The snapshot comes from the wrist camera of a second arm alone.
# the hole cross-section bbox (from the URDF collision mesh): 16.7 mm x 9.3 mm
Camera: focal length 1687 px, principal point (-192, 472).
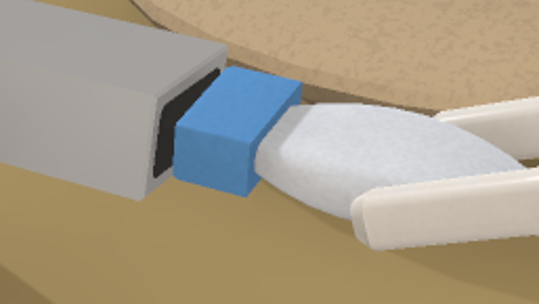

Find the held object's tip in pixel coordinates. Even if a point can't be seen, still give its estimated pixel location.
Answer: (200, 121)

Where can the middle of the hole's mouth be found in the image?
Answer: (186, 122)

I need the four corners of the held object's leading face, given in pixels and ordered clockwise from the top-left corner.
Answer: (227, 66), (223, 117), (172, 176), (175, 124)

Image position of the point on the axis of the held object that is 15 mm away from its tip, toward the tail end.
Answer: (324, 151)

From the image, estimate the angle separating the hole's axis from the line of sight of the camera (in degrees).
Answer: 70

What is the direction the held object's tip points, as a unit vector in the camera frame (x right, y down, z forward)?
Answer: [-0.82, -0.33, 0.47]

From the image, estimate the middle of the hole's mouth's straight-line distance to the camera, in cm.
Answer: 21.1 cm

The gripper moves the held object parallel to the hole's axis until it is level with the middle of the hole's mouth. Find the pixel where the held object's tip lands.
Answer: (173, 114)

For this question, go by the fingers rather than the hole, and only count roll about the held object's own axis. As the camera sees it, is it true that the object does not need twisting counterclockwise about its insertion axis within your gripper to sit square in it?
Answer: Yes

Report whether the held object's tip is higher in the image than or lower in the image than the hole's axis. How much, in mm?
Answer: 1 mm higher

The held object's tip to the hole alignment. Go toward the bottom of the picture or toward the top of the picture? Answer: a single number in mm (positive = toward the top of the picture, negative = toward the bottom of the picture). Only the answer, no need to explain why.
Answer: -1

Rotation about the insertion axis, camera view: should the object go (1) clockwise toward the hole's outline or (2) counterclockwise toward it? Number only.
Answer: 1

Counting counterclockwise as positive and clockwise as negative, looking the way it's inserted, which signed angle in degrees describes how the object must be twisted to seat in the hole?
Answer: -11°

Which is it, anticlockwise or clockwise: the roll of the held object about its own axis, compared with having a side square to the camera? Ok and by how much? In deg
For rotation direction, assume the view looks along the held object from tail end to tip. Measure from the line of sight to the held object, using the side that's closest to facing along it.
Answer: 34° anticlockwise

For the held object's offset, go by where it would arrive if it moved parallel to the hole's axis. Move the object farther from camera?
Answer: Yes

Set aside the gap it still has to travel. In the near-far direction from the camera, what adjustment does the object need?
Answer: Move it farther from the camera.

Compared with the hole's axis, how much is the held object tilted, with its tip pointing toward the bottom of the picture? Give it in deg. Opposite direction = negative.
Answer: 0

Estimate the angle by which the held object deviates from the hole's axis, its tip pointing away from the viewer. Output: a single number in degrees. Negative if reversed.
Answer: -1
